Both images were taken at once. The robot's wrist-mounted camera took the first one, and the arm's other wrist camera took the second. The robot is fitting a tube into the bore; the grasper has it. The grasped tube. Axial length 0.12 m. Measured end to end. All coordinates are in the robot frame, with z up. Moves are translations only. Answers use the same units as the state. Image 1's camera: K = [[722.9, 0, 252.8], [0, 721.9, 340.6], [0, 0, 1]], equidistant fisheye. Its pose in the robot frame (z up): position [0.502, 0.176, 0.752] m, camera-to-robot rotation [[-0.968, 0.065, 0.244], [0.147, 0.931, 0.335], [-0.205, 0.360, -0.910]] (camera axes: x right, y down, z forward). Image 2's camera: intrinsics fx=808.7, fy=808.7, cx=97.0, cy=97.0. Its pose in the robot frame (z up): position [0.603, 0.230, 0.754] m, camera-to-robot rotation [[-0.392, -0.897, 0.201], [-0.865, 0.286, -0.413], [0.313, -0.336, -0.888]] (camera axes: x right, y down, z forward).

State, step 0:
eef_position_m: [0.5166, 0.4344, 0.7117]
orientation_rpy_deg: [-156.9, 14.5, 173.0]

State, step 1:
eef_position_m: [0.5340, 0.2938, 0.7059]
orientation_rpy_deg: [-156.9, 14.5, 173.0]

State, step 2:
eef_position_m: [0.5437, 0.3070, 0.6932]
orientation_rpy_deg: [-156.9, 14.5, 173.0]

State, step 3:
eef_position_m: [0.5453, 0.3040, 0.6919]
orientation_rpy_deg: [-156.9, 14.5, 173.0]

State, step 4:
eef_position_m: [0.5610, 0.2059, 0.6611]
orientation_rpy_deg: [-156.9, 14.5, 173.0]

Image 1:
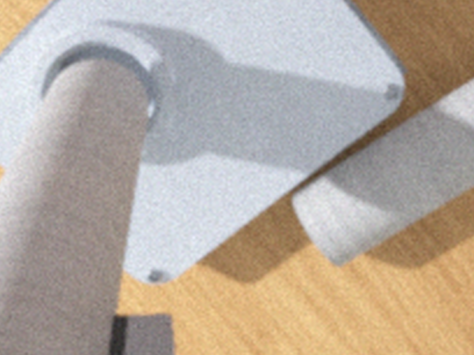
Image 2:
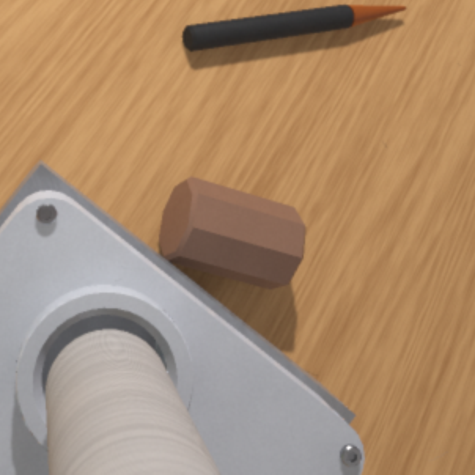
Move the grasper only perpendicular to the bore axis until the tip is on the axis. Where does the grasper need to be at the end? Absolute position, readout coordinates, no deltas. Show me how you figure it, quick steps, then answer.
Now at [0.5610, 0.2059, 0.6611]
Move by [0.0000, -0.0002, 0.0001]
x: 0.5610 + 0.0000 = 0.5610
y: 0.2059 - 0.0002 = 0.2057
z: 0.6611 + 0.0001 = 0.6612
Answer: [0.5610, 0.2057, 0.6612]

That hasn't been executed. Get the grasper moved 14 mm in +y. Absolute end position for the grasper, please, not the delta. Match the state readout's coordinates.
[0.5610, 0.2199, 0.6611]

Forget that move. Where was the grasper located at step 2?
[0.5437, 0.3070, 0.6932]
